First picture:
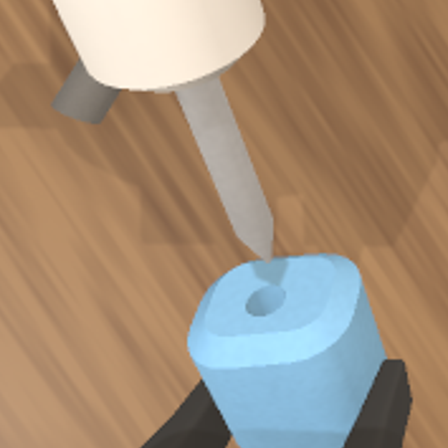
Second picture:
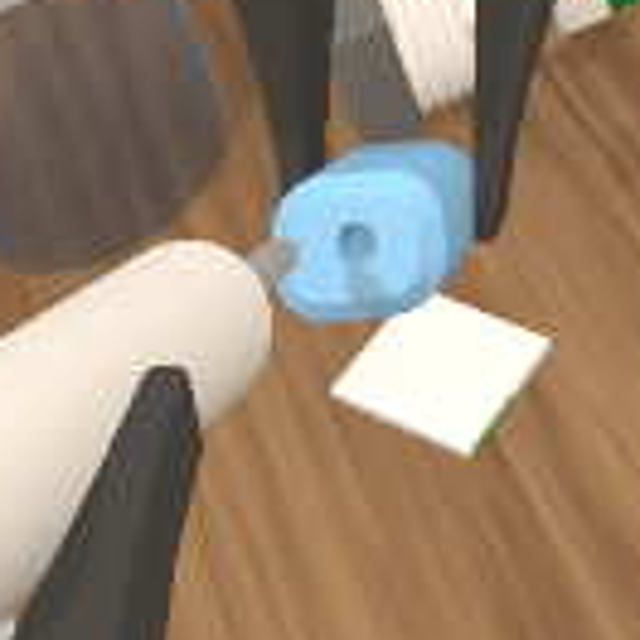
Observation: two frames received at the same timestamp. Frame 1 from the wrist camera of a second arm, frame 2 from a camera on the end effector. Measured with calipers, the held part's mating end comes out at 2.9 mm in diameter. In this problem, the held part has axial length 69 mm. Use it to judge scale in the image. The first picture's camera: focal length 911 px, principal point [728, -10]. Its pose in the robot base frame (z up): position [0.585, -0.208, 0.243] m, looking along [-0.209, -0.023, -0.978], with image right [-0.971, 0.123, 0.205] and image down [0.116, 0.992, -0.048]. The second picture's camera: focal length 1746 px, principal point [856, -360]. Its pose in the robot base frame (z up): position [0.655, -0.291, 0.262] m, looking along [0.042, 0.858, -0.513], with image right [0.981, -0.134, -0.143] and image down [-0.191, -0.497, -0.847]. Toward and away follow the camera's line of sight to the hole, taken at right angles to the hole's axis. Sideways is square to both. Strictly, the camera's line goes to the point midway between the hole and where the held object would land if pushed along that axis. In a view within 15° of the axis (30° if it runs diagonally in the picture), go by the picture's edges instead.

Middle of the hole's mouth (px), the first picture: [266, 300]
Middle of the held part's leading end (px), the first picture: [268, 261]
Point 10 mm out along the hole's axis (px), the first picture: [234, 226]
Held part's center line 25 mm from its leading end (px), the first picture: [173, 26]
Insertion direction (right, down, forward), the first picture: [-0.03, 0.82, 0.57]
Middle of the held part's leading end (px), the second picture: [296, 244]
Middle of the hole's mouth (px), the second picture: [356, 243]
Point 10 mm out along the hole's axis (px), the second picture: [322, 273]
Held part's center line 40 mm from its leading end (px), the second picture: [80, 408]
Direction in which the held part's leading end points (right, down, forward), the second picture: [-0.02, 0.12, 0.99]
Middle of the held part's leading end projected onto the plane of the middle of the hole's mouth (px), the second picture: [323, 223]
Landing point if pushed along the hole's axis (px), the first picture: [290, 315]

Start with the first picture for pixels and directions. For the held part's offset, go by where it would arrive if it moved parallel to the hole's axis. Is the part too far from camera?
No

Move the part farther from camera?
Yes

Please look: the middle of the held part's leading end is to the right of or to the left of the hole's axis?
Right

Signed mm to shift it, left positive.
1.3 mm
